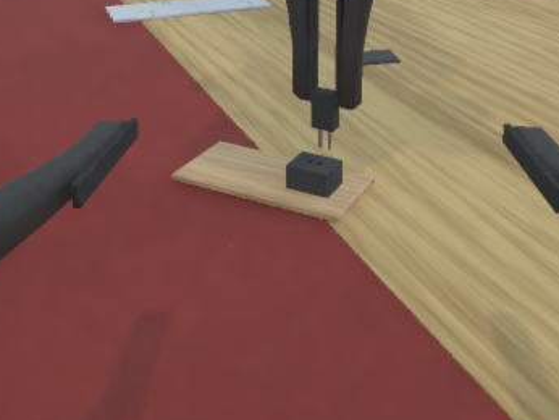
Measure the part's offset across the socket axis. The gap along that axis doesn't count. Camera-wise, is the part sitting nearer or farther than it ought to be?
farther
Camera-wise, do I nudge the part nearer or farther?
nearer
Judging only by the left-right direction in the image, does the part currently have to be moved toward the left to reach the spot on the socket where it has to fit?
Yes
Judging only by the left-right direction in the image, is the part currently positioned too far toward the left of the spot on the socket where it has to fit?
No
